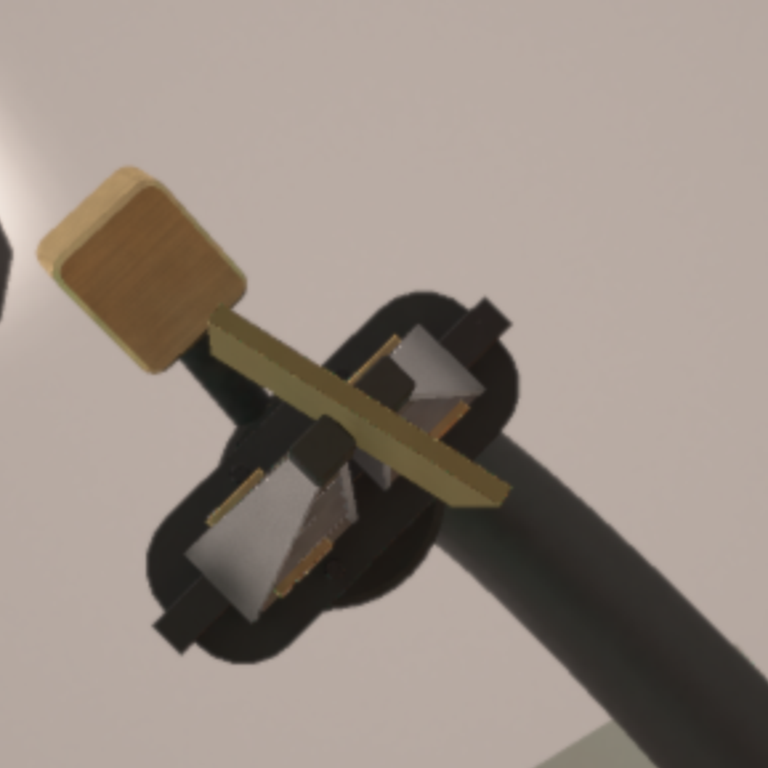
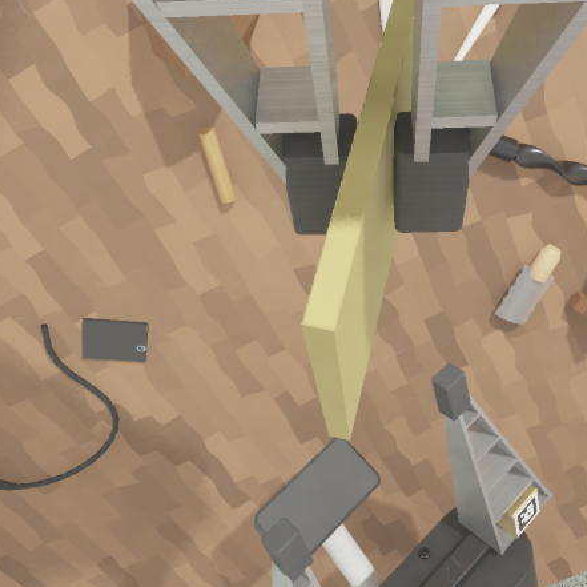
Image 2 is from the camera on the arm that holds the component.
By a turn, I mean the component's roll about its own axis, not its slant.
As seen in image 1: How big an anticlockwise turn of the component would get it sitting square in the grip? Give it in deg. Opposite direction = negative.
-13.3
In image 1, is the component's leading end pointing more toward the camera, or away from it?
toward
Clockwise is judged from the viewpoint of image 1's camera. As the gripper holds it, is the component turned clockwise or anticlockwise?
anticlockwise
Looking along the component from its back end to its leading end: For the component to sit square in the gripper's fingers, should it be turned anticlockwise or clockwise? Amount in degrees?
anticlockwise, 13.3°
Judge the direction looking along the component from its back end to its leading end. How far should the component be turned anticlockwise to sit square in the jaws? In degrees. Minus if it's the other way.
13.3
